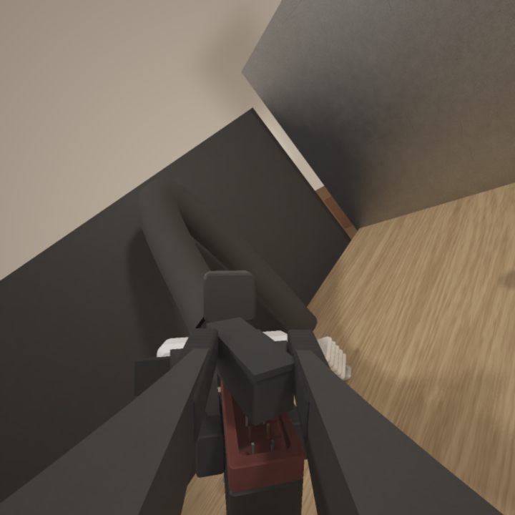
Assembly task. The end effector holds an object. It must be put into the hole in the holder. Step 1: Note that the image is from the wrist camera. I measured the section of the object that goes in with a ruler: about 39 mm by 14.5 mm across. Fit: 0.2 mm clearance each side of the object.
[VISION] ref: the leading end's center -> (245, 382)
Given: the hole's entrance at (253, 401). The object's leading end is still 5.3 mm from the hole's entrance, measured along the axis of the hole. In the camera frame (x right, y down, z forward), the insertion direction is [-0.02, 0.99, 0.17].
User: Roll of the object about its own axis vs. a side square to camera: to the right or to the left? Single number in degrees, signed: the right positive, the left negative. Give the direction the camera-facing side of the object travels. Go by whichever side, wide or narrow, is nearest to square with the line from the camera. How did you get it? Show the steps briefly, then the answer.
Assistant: Across its leading end, its midline runs from (226, 388) to (263, 376)
Square to the camera, that would run from (224, 382) to (265, 381)
So it's rolled about 27° to the right
Answer: 27
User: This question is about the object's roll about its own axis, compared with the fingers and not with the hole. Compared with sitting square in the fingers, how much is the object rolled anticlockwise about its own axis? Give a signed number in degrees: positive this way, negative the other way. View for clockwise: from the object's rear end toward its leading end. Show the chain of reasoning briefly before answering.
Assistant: Across its leading end, its midline runs from (226, 388) to (263, 376)
Square in the fingers, that would run from (224, 381) to (265, 382)
So it's rolled about 28° anticlockwise
Answer: 28
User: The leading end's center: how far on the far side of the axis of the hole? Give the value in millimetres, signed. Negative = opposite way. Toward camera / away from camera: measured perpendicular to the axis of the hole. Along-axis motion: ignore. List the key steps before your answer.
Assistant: Leading end at (245, 382), hole at (253, 401)
Gap along the axis ≈ 5.3 mm
Pushed straight in, it lands at (245, 395)
Its miss has a component of 5.9 px further from the camera
Scale that way ≈ 2.0 px/mm
Offset = 5.9 / 2.0 = 3.0 mm
Answer: 3.0
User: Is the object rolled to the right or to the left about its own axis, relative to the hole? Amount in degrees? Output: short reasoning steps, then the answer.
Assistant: Across its leading end, its midline runs from (226, 388) to (263, 376)
Matched to the hole, that would run from (224, 384) to (265, 379)
So it's rolled about 18° to the right
Answer: right, 18 degrees
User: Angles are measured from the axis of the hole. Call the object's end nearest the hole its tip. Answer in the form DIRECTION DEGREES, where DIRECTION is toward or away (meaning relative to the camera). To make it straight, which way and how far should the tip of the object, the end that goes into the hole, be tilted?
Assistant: away 2
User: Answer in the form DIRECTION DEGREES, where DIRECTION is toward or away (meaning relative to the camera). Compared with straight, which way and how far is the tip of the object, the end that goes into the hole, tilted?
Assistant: toward 2
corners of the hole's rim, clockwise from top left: (227, 370), (262, 366), (292, 447), (239, 456)
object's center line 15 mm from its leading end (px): (245, 341)
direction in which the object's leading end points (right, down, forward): [-0.01, 0.99, 0.13]
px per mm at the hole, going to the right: 2.9
